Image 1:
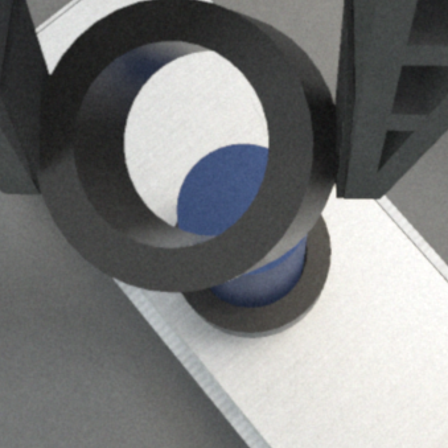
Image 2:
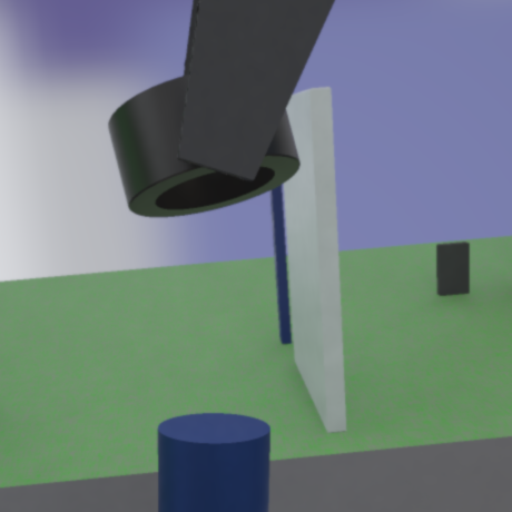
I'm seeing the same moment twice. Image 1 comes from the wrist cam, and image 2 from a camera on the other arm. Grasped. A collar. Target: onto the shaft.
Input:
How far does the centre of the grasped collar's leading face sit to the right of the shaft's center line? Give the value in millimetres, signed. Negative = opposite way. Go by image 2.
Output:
0
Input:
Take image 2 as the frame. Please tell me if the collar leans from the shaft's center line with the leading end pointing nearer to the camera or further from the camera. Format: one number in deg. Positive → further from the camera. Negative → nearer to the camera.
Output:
-13
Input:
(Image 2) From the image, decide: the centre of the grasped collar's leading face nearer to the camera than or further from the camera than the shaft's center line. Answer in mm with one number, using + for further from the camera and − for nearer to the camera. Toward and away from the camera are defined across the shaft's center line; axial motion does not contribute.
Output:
2
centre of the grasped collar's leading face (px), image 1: (210, 143)
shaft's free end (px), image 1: (243, 208)
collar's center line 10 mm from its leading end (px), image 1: (182, 144)
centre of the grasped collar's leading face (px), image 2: (215, 189)
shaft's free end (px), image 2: (214, 427)
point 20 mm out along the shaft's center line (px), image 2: (215, 316)
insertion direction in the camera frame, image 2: [-0.02, 0.98, 0.18]
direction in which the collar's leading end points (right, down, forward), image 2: [0.25, 0.97, -0.04]
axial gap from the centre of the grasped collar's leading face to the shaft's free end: 42 mm
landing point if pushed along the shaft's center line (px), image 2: (213, 423)
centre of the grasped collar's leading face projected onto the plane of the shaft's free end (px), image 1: (227, 208)
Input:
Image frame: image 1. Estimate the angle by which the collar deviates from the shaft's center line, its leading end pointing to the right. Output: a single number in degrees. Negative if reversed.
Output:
14
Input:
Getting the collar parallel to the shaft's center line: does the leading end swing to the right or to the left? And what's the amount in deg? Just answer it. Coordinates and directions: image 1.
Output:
left, 14°
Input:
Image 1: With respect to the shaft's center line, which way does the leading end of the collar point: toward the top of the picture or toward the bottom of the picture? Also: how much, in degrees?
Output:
up, 13°
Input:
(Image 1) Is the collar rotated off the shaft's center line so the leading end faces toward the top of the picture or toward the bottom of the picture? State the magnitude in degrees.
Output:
up, 13°
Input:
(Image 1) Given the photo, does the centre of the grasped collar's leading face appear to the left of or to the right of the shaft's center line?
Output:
left
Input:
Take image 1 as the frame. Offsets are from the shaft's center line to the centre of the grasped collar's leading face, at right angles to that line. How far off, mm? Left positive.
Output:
2 mm
